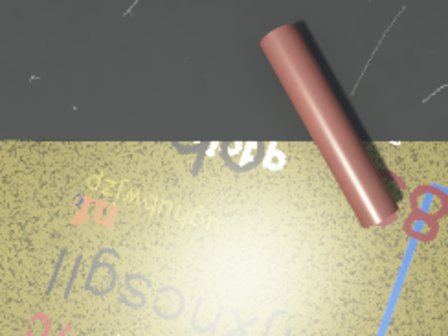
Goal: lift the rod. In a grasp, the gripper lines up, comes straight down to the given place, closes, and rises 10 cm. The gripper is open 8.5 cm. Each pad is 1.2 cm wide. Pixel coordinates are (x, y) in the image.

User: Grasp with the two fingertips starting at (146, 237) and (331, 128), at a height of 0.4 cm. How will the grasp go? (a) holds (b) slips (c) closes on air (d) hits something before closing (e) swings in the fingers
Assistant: d
